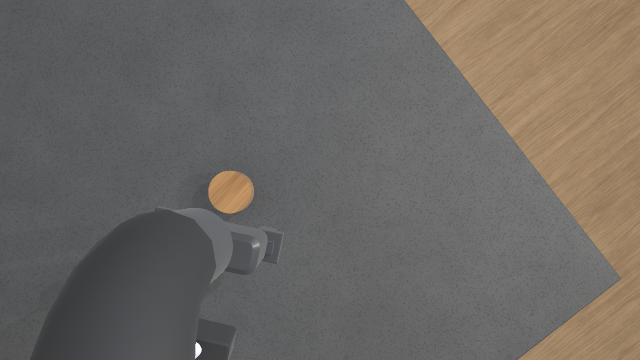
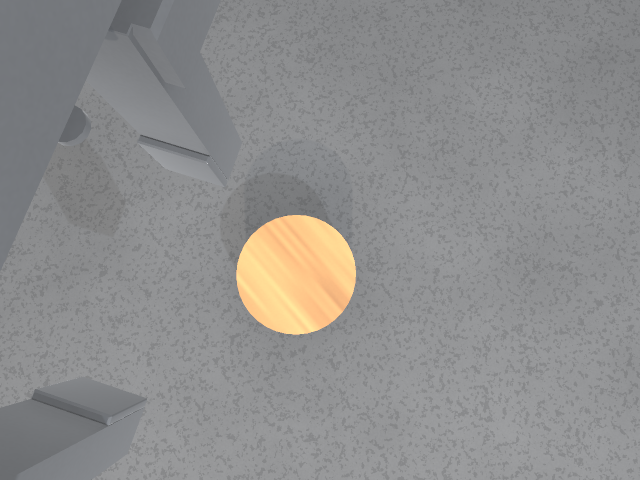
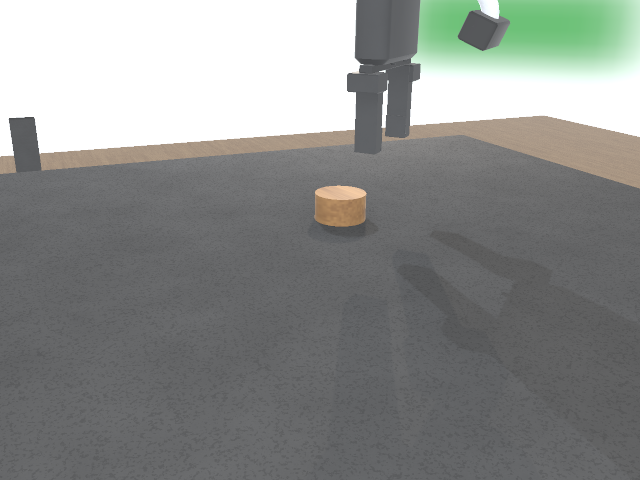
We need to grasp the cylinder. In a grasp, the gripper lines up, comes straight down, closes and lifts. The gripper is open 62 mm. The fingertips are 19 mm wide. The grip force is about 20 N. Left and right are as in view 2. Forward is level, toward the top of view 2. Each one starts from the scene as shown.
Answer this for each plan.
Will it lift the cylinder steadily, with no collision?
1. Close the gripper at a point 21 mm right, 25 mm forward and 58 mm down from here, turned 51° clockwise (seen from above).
No
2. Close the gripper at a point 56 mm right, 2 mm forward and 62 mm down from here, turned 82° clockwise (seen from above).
No
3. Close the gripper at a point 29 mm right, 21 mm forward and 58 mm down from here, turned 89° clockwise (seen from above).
No
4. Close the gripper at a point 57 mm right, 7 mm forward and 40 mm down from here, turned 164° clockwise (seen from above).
No
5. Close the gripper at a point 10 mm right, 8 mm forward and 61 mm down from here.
No
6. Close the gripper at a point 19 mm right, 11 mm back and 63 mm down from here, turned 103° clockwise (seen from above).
No
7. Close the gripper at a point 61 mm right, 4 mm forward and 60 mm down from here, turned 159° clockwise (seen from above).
No
